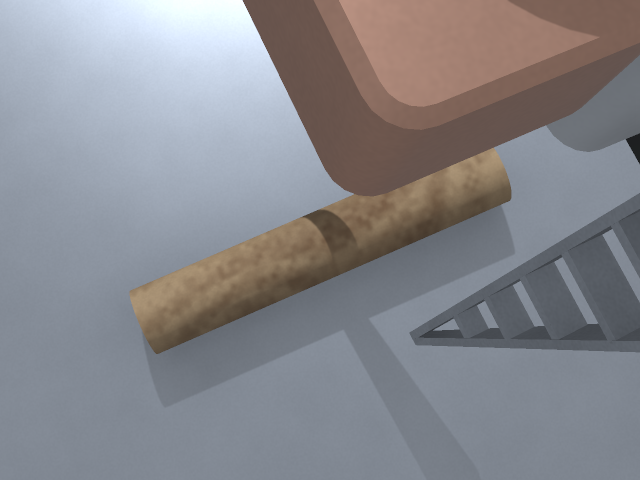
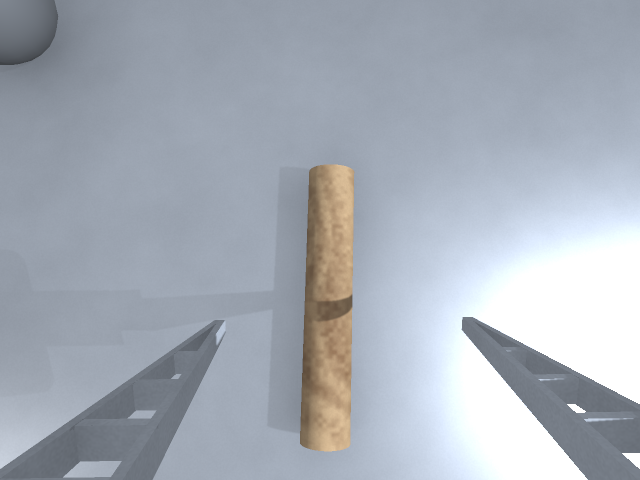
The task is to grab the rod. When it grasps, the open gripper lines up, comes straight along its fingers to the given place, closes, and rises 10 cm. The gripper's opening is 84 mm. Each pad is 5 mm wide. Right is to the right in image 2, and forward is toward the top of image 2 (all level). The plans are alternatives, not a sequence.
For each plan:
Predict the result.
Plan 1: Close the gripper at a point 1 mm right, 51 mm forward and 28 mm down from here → It slips out as the fingers close.
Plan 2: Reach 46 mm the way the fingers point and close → It's held firmly, and lifts cleanly.
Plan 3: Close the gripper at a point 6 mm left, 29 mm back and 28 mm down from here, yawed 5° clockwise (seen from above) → It slips out as the fingers close.
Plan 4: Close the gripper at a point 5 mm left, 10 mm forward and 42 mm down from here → It's held firmly, and lifts cleanly.
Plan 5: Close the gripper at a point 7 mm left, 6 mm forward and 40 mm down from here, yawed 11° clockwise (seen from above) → It's held firmly, and lifts cleanly.
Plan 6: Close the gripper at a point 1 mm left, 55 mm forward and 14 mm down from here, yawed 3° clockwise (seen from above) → The fingers miss it, and close on air.
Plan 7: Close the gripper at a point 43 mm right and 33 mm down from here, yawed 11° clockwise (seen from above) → A finger hits the rod on the way in.
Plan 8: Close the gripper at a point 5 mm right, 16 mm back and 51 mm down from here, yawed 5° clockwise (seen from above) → A finger hits the table on the way in.
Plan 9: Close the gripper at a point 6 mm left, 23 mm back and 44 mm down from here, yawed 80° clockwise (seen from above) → A finger hits the rod on the way in.
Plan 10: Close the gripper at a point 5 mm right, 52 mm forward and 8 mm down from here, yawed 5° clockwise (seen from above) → The fingers miss it, and close on air.
